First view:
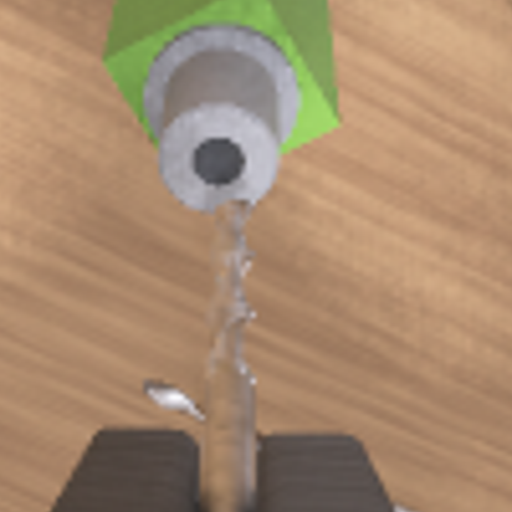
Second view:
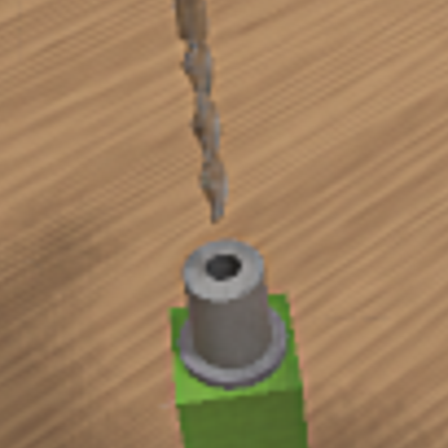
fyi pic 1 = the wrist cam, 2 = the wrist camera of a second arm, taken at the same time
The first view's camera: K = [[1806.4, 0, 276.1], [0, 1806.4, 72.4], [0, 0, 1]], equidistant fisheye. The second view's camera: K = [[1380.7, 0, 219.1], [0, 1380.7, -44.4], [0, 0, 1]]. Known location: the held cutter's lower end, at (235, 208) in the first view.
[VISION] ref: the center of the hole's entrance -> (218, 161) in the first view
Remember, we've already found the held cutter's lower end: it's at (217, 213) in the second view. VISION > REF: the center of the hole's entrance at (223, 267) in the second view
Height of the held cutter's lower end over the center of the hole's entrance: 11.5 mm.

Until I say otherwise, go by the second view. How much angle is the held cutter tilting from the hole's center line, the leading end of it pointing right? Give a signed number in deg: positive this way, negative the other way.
0
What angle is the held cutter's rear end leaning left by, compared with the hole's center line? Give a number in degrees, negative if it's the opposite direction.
0
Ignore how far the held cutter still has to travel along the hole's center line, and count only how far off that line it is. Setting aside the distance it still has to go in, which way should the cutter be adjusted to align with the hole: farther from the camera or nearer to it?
Farther
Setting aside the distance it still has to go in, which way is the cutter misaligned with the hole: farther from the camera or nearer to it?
Nearer
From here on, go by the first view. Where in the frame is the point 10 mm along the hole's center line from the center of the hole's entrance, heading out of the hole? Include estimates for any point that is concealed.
(215, 212)
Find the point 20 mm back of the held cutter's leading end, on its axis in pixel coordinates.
(231, 331)
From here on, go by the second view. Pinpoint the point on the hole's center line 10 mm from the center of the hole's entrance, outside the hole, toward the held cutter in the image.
(215, 211)
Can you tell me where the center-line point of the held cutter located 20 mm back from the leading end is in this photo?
(201, 89)
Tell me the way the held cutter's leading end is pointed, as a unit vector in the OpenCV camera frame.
[0.10, 0.83, 0.54]
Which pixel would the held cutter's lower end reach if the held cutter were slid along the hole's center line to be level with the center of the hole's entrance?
(226, 278)
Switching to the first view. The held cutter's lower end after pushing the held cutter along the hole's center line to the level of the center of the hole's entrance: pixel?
(236, 150)
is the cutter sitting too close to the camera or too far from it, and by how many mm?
too close to the camera, 1 mm
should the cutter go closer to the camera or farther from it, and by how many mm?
farther from the camera, 1 mm
